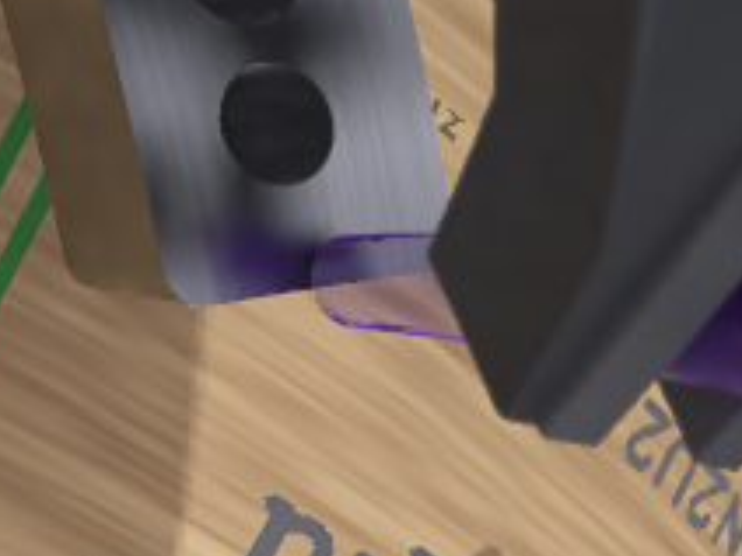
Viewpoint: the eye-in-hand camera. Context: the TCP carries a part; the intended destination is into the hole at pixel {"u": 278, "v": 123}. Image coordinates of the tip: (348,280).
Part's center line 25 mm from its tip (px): (473,287)
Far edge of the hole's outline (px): (333,124)
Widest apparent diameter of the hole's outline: 128 px
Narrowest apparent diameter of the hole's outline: 110 px
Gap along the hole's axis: 1.4 mm
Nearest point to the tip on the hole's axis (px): (283,123)
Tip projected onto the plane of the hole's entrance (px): (342,280)
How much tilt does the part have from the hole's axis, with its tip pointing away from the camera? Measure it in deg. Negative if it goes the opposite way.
-1
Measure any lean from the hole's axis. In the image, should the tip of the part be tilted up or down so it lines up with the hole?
up
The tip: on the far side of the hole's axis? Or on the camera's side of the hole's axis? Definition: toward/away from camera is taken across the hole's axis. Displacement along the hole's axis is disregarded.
Far side
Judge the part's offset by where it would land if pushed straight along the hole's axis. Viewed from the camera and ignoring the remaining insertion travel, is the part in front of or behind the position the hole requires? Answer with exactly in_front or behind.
behind
